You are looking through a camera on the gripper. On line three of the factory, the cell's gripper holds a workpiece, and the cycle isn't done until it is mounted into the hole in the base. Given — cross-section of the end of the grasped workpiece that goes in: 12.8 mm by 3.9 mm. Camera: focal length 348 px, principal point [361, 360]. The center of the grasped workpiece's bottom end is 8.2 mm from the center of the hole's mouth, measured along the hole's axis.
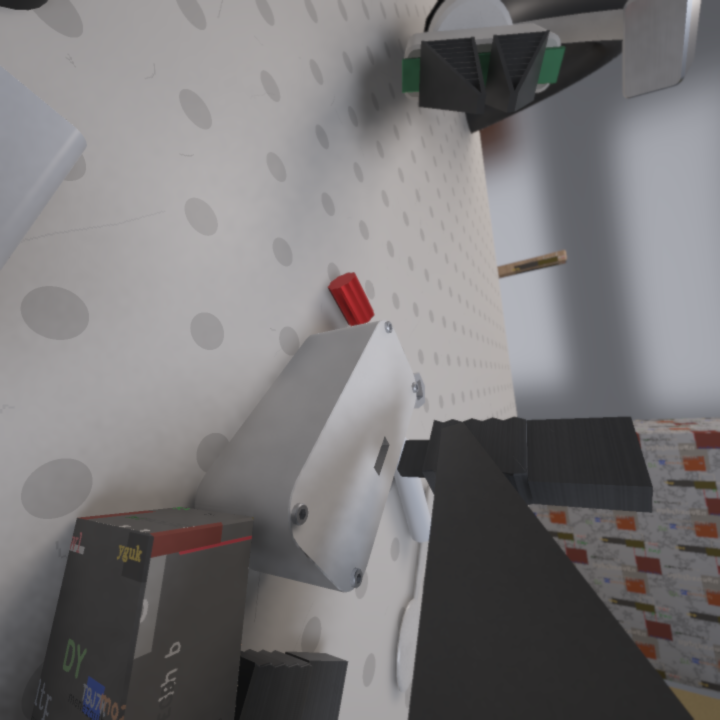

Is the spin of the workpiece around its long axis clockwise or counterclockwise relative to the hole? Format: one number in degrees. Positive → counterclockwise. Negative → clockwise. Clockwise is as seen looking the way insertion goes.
0
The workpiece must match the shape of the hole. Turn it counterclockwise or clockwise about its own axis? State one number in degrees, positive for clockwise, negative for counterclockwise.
0
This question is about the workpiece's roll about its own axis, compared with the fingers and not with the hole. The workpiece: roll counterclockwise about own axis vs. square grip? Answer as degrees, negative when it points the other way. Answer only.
0
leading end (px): [402, 457]
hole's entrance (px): [382, 455]
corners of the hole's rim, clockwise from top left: [384, 435], [389, 444], [379, 476], [373, 467]
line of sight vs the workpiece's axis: 66°
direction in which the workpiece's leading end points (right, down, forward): [-0.86, 0.12, 0.50]
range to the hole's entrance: 13.1 cm
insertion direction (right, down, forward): [-0.86, 0.13, 0.50]
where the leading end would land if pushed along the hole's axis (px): [382, 457]
